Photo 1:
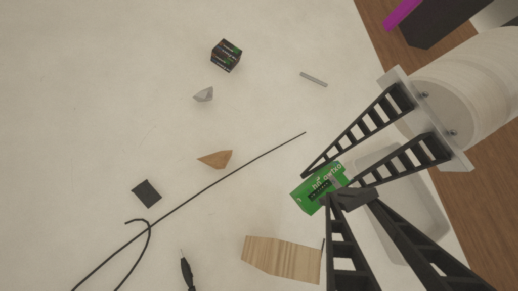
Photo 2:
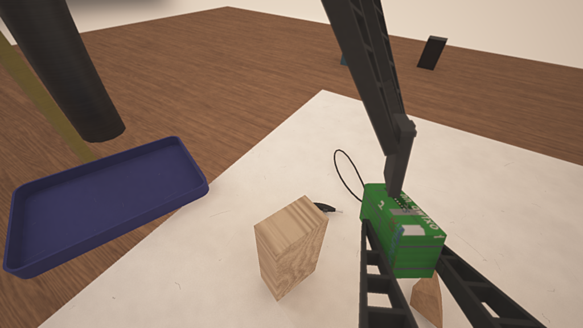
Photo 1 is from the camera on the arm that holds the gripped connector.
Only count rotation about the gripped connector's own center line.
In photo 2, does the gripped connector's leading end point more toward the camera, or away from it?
Away
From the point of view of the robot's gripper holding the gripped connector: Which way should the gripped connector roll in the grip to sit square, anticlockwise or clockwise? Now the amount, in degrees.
Clockwise, 24°
